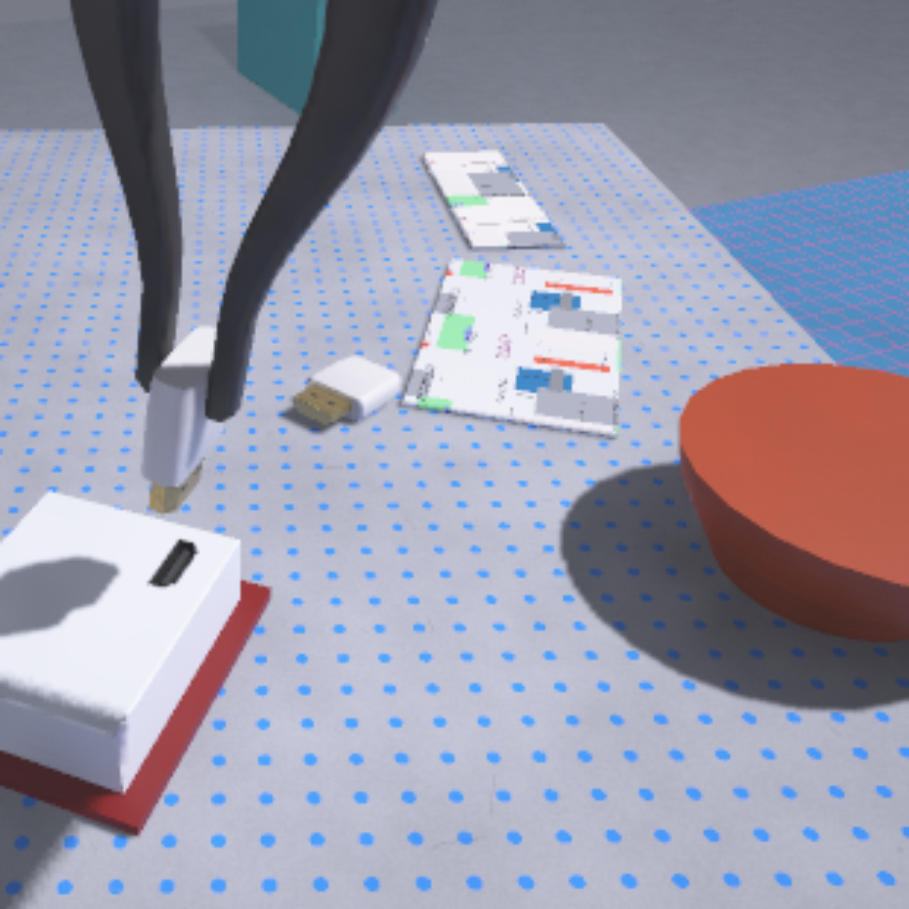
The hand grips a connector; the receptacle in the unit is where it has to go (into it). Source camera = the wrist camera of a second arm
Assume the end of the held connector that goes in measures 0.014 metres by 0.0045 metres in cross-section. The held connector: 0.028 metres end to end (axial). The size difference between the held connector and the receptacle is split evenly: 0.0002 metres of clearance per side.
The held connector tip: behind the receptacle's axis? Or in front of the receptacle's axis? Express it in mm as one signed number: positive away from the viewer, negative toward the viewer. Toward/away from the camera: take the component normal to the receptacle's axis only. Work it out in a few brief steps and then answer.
Tip at (177, 492), receptacle at (175, 564)
Gap along the axis ≈ 21.0 mm
Pushed straight in, it lands at (182, 578)
Its miss has a component of 15.2 px toward the viewer
Scale that way ≈ 3.33 px/mm
Offset = 15.2 / 3.33 = 4.6 mm
So: -4.6
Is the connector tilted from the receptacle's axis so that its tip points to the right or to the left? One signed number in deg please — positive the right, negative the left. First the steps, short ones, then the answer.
Tip at (177, 492)
20 mm back along its center line: (189, 399)
If it were straight, that would be at (170, 393)
The difference has a component of 18.5 px to the right
At about 6.1 px/mm, that's 18.5 / 6.1 = 3.0 mm
Its top leans asin(3.0 / 20) = 9° that way, so its tip points to the left
So: -9
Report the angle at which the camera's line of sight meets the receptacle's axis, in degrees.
49°
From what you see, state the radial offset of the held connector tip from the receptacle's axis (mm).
4.7 mm
